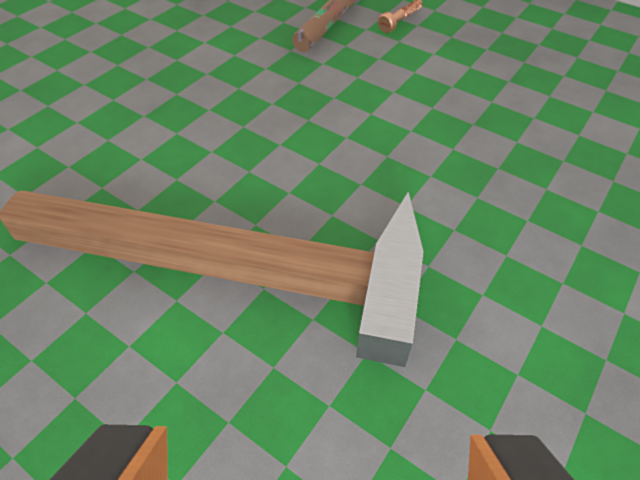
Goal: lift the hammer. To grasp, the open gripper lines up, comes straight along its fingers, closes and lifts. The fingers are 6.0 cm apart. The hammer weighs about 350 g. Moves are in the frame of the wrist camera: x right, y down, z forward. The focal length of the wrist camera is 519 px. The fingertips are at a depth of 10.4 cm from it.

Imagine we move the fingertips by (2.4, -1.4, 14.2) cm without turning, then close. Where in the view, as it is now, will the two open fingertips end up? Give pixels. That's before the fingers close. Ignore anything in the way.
(305, 308) and (432, 311)

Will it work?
Yes.
